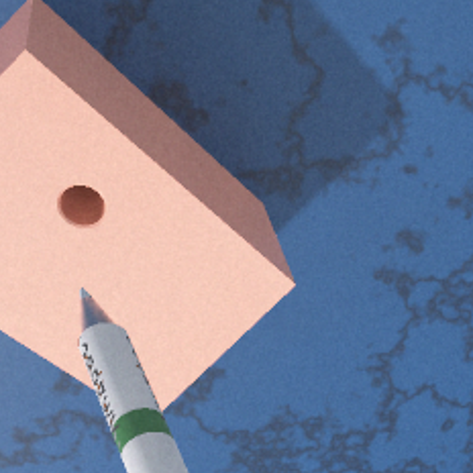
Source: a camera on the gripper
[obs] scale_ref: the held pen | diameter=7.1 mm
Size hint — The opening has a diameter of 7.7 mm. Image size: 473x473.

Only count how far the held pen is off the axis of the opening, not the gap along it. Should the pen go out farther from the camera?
Yes
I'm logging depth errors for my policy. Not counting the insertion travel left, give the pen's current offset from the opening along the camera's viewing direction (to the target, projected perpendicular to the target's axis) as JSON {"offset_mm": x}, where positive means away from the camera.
{"offset_mm": -1.3}
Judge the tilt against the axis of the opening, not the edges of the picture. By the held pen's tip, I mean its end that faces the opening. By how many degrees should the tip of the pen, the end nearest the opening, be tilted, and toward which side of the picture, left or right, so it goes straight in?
13° to the right
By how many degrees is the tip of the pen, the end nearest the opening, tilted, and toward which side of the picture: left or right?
13° to the left
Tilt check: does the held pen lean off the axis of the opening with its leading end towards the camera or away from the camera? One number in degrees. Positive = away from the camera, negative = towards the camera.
-12
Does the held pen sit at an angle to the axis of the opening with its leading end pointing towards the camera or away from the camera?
Towards
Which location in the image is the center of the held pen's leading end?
(82, 289)
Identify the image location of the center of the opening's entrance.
(82, 206)
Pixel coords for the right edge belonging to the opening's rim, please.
(105, 208)
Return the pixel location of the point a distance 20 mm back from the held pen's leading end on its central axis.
(117, 374)
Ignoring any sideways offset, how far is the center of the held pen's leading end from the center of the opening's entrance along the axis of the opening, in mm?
38.5 mm
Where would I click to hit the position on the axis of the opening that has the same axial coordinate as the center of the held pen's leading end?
(84, 297)
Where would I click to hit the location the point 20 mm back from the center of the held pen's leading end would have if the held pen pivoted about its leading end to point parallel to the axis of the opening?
(83, 352)
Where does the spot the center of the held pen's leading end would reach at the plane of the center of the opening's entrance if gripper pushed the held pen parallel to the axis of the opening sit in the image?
(80, 199)
